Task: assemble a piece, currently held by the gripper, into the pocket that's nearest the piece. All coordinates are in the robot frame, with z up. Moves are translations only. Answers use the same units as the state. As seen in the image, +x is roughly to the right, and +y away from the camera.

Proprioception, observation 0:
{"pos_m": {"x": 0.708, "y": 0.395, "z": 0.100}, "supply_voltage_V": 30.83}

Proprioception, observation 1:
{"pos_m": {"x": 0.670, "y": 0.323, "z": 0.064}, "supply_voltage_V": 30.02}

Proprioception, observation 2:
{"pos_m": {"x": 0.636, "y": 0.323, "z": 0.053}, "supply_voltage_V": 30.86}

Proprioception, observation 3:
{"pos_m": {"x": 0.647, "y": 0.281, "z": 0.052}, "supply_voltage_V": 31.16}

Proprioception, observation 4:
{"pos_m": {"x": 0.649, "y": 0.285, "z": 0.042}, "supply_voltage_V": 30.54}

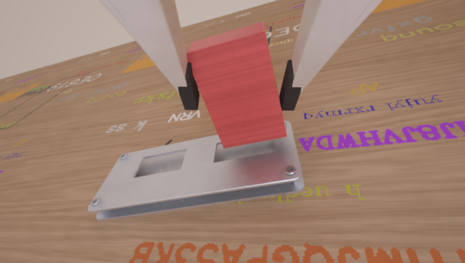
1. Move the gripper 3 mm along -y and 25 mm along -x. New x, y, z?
{"x": 0.624, "y": 0.282, "z": 0.042}
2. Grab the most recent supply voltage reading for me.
30.54 V
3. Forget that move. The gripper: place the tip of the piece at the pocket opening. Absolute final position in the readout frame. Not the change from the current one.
{"x": 0.640, "y": 0.285, "z": 0.034}
